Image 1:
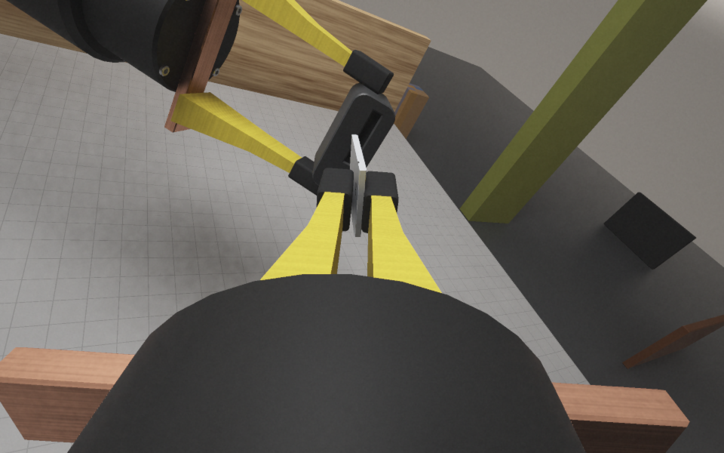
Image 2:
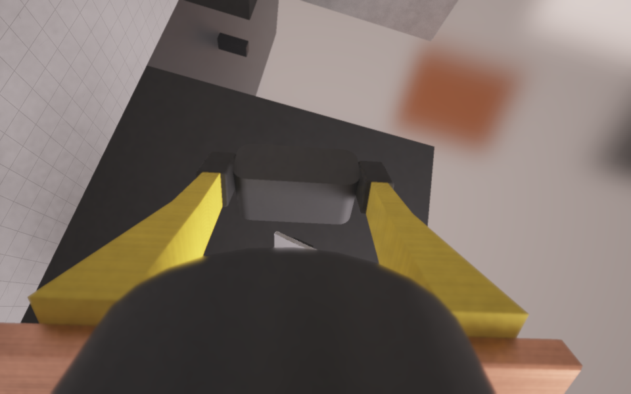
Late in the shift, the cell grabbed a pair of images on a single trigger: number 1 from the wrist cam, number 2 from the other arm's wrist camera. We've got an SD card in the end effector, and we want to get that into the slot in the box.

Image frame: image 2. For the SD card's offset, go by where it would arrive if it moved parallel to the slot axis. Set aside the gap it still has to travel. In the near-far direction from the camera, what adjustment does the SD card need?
Move it farther from the camera.

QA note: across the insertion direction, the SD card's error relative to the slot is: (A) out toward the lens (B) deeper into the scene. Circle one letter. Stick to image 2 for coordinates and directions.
A

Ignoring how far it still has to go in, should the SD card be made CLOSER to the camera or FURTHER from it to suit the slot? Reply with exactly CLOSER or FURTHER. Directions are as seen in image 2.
FURTHER

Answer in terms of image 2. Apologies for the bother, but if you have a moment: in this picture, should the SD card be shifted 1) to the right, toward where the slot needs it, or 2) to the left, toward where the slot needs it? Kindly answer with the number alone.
1

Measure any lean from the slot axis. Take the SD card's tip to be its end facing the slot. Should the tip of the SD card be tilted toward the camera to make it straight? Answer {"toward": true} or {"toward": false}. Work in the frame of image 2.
{"toward": false}
